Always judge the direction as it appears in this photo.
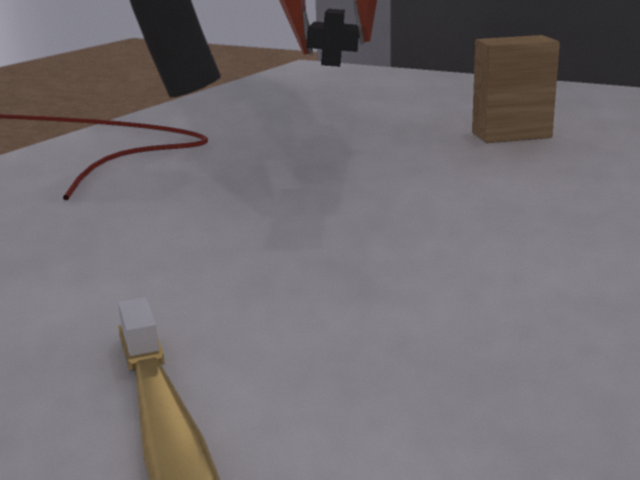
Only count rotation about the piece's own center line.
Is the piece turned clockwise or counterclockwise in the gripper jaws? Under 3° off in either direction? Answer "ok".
clockwise
